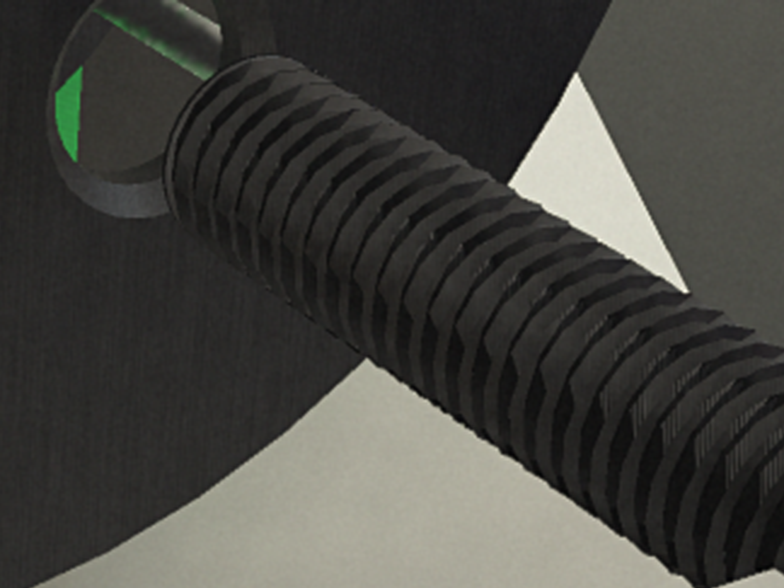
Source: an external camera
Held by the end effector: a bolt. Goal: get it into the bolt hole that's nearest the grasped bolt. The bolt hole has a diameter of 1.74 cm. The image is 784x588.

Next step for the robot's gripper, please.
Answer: It's lined up and straight, so guide it straight in.
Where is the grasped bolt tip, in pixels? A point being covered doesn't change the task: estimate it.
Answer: (244, 148)
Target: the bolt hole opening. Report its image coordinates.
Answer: (164, 89)
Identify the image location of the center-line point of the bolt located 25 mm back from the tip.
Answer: (447, 280)
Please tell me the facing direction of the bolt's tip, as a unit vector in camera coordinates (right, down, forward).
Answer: [-0.60, -0.47, 0.65]
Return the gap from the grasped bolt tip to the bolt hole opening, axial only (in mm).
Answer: 11
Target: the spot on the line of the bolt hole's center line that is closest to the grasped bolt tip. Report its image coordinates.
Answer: (244, 141)
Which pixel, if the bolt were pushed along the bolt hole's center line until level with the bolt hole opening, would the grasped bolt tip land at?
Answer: (163, 96)
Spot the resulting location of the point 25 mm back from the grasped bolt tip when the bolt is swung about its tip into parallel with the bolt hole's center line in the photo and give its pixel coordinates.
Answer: (448, 280)
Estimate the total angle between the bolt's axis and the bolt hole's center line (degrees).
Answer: 0
